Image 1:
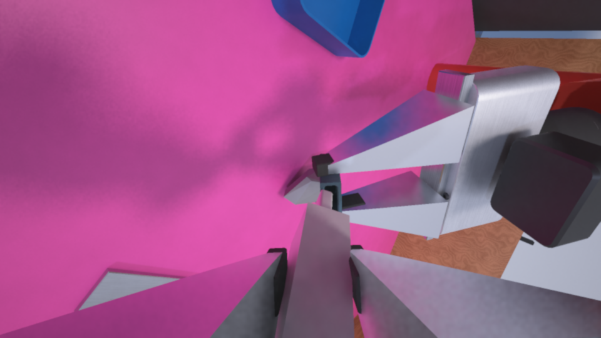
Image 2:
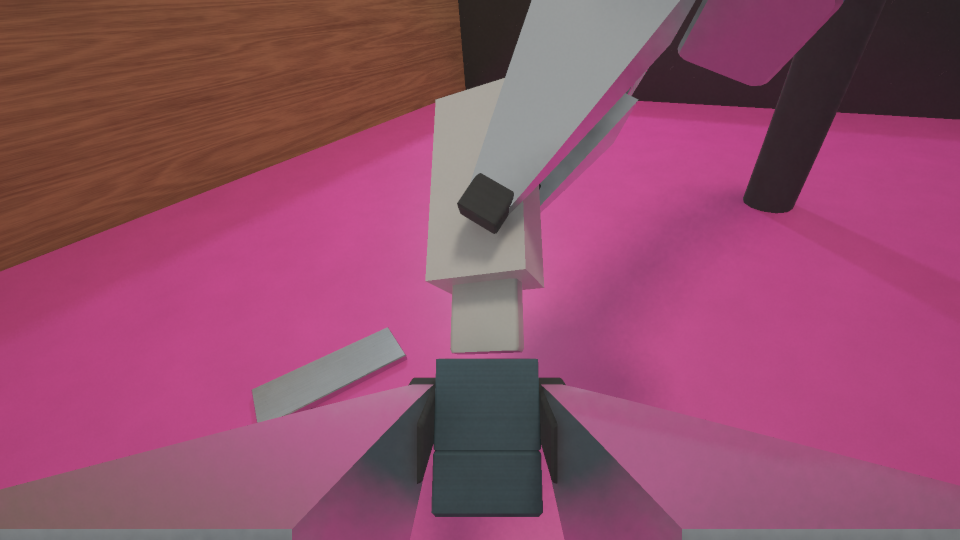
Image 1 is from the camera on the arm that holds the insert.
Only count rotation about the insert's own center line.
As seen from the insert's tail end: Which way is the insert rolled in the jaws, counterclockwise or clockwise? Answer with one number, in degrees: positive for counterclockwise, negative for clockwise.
-20
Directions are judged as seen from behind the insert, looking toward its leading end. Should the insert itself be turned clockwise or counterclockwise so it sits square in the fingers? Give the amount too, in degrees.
Counterclockwise, 20°
